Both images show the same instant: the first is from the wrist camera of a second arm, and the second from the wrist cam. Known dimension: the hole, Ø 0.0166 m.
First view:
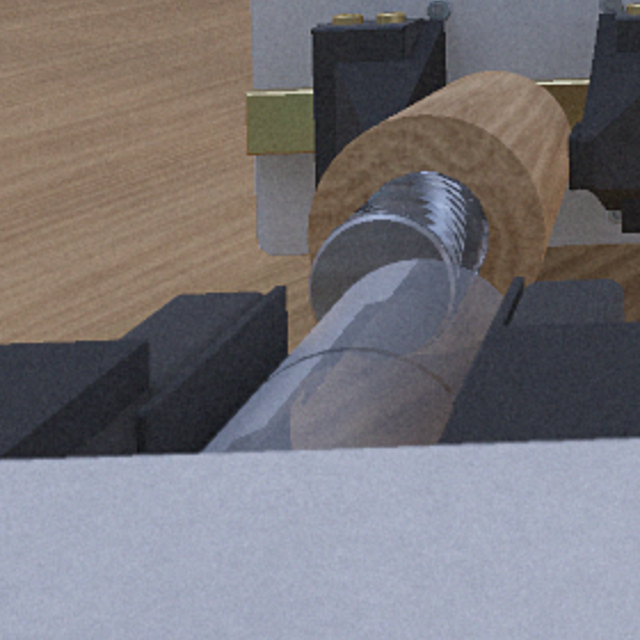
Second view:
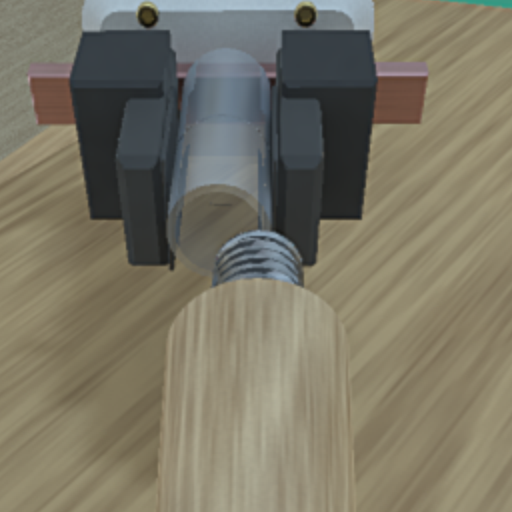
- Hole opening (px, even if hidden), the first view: (422, 366)
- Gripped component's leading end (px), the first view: (380, 289)
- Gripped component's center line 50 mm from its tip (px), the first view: (465, 186)
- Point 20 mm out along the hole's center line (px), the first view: (461, 300)
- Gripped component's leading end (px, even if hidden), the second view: (258, 268)
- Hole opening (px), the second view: (219, 233)
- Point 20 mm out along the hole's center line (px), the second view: (215, 300)
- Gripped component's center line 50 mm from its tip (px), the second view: (255, 484)
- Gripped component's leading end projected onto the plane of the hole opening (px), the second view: (258, 219)
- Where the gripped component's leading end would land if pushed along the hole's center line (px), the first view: (341, 337)
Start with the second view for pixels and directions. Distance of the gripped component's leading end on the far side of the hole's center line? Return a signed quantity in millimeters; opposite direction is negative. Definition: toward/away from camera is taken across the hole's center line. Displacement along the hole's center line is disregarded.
-3.2
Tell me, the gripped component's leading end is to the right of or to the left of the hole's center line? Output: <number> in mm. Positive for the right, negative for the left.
7.3
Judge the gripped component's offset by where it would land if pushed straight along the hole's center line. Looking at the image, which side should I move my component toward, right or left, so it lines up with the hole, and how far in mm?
Left, 7.3 mm
